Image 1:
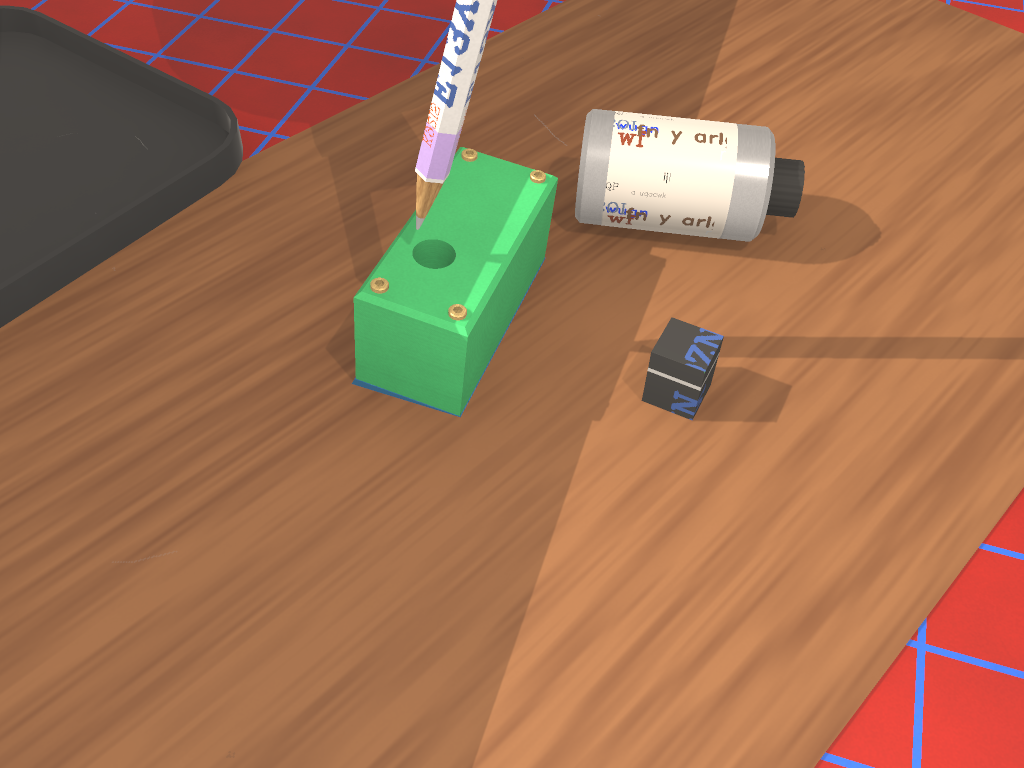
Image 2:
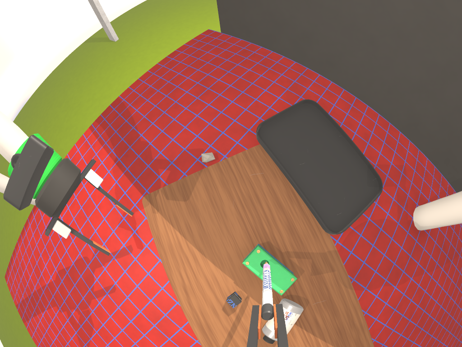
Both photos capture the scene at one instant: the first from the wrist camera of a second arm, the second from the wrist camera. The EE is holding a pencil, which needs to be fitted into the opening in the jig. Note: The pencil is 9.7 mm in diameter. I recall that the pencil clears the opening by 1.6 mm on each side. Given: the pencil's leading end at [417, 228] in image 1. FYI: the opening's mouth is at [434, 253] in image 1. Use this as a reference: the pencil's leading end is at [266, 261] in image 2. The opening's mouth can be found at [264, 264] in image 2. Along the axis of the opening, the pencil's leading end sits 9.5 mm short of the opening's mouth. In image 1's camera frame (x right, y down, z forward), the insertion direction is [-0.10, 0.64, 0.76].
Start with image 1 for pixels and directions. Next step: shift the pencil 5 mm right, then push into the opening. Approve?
No. Swing the pencil's rear end 10° left, pivoting on its leading end. Then make that move, and guide it straight in.
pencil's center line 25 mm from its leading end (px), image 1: [435, 158]
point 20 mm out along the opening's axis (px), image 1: [437, 200]
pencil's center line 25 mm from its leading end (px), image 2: [266, 267]
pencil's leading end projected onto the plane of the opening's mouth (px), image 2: [265, 260]
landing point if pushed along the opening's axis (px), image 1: [416, 253]
